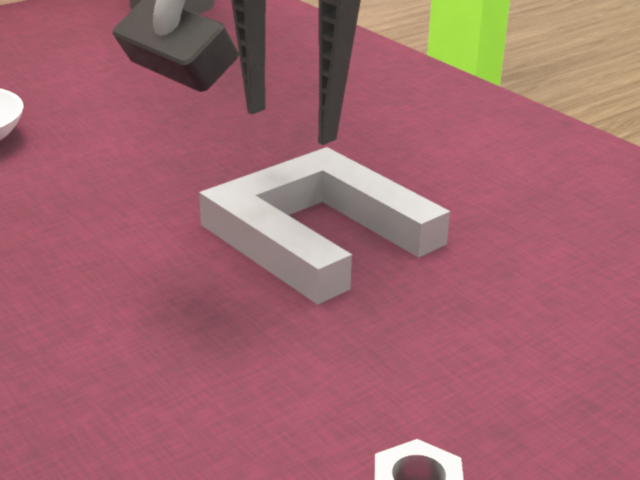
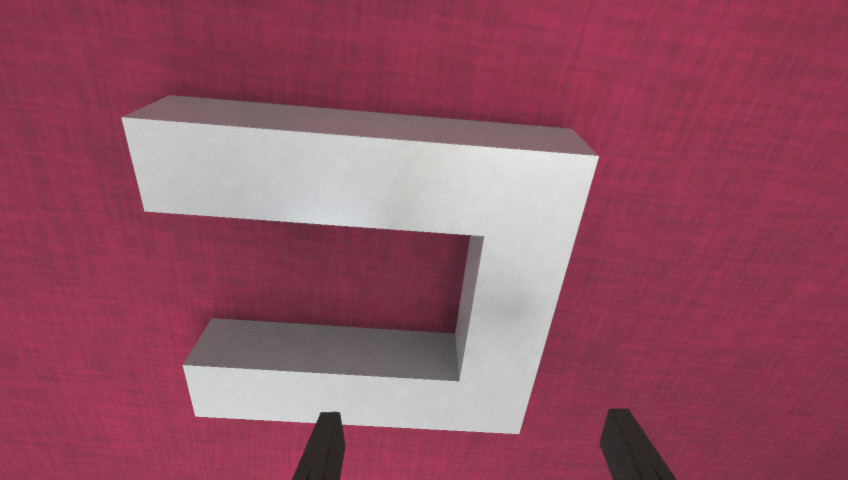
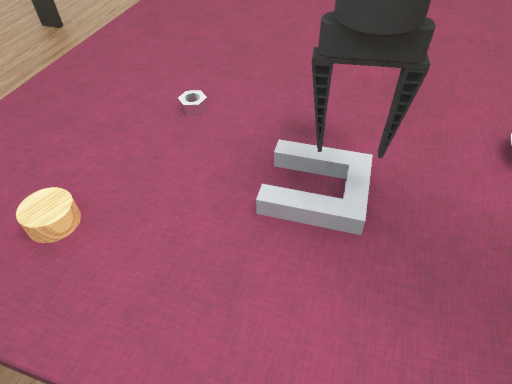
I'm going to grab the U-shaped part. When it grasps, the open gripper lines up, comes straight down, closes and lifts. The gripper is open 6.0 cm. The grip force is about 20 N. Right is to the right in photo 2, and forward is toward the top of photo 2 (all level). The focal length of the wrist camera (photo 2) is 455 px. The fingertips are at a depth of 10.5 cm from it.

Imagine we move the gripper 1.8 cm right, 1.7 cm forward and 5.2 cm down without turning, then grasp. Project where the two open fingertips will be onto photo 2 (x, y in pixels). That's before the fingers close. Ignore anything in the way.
(420, 248) and (613, 245)

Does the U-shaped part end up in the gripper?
Yes

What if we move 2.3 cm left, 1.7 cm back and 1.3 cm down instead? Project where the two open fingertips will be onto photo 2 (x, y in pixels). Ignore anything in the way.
(272, 430) and (491, 427)

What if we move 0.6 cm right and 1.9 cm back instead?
(372, 478) and (611, 475)
